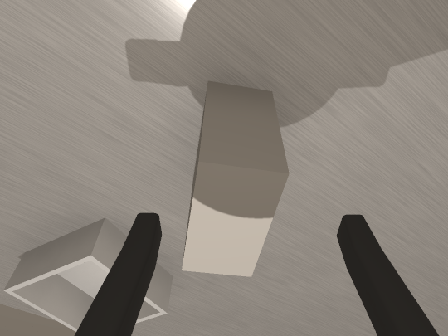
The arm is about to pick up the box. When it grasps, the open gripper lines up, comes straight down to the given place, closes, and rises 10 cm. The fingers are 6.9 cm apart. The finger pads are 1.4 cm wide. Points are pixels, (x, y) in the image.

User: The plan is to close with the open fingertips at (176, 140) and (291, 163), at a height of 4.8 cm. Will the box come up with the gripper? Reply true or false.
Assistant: true
